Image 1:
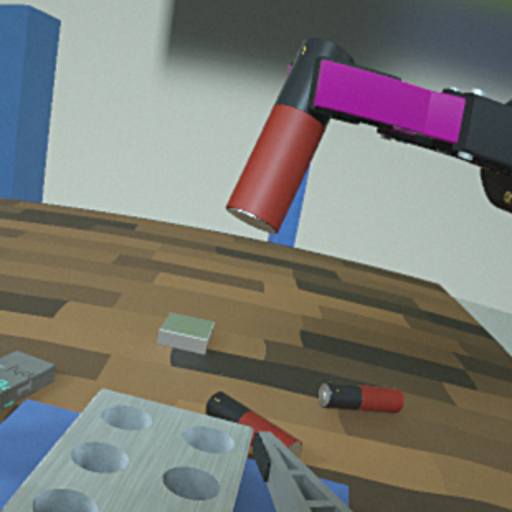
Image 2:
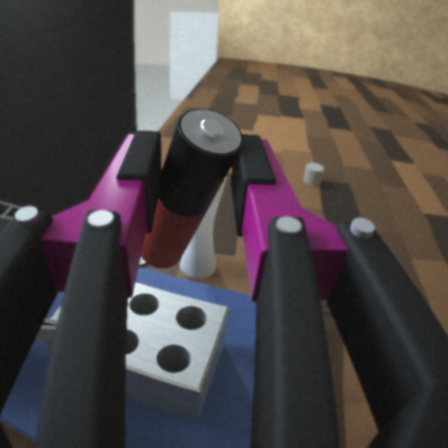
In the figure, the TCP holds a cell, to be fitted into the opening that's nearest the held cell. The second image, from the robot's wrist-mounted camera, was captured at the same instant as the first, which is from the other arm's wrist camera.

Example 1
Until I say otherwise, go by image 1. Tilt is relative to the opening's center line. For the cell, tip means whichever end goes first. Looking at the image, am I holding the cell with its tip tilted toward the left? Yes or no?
Yes

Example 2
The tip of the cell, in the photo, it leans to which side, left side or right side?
left

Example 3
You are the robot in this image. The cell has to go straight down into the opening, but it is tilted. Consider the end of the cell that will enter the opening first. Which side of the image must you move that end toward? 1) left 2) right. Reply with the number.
2

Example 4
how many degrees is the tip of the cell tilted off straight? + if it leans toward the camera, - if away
+20°

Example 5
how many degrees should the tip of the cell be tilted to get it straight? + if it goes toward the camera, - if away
-20°

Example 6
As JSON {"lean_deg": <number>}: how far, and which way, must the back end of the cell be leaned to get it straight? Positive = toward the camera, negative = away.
{"lean_deg": 20}

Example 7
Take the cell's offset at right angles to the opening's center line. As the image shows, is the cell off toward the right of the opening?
No

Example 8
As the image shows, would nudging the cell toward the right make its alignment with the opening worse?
No

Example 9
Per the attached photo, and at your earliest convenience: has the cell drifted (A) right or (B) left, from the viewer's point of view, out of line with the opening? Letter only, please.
B

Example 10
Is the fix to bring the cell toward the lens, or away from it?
Away from the lens, 4.5 mm.
